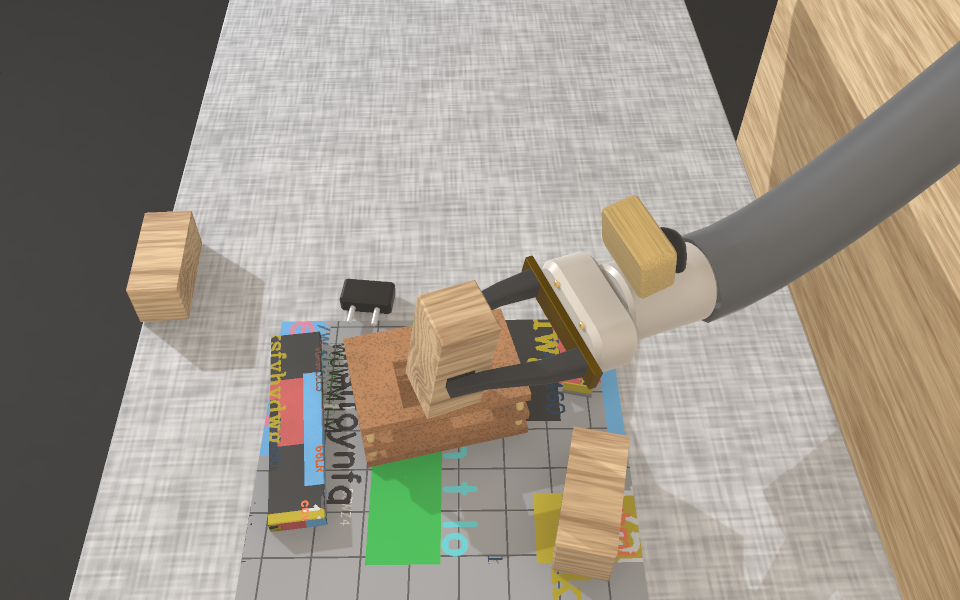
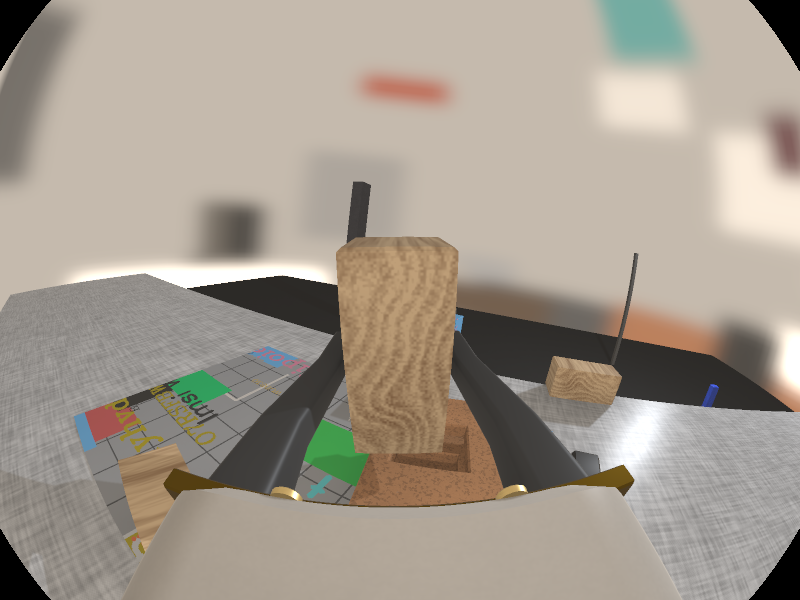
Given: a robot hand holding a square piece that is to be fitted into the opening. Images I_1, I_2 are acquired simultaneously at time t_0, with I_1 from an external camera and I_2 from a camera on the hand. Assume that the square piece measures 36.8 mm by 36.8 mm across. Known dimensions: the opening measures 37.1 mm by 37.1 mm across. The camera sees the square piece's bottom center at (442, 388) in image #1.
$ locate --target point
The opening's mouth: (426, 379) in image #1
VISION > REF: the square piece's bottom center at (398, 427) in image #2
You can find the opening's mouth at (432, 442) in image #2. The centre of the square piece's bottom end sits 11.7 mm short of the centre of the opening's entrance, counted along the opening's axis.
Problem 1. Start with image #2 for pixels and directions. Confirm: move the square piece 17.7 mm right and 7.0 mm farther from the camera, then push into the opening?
Not yet. Swing the square piece's back end 5 degrees right and 7 degrees farther from the camera, pivoting on its bottom. Turn it 10 degrees clockwise, as seen from its back end. Then make that move, and push it straight in.
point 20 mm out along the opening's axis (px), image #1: (425, 361)
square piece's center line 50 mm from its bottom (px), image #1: (451, 345)
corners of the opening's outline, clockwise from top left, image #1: (393, 362), (447, 352), (460, 395), (404, 407)
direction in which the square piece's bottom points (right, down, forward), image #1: [-0.15, 0.59, 0.79]
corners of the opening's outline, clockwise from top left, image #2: (402, 417), (466, 426), (468, 471), (389, 459)
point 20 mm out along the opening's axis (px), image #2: (438, 411)
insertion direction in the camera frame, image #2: [-0.11, 0.97, 0.20]
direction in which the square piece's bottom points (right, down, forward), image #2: [0.00, 0.95, 0.30]
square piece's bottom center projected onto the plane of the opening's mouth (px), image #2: (395, 445)
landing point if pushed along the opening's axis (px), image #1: (442, 398)
